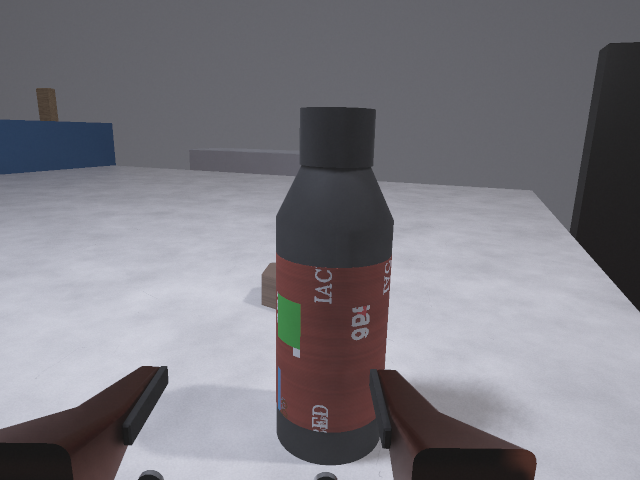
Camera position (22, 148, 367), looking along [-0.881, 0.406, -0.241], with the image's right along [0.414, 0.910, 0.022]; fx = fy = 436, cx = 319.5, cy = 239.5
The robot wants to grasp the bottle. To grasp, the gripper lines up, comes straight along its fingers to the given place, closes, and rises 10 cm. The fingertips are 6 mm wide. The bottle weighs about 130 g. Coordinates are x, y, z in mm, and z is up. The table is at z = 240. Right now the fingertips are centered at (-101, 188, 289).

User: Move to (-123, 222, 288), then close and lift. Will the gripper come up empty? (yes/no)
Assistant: no

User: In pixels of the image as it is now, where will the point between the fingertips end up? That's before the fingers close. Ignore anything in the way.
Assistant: (332, 331)
